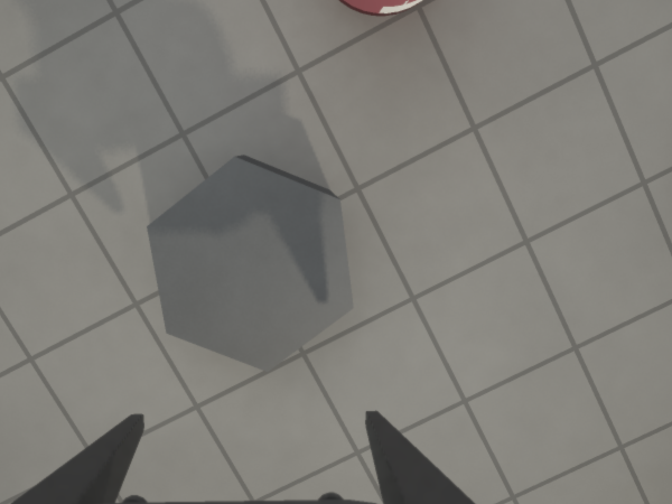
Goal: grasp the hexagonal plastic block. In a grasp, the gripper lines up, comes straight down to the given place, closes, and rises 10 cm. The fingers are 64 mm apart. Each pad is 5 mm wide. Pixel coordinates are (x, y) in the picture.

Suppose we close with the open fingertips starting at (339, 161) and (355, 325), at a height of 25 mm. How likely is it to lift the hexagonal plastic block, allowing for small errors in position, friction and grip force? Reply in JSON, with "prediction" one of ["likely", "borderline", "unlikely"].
{"prediction": "borderline"}
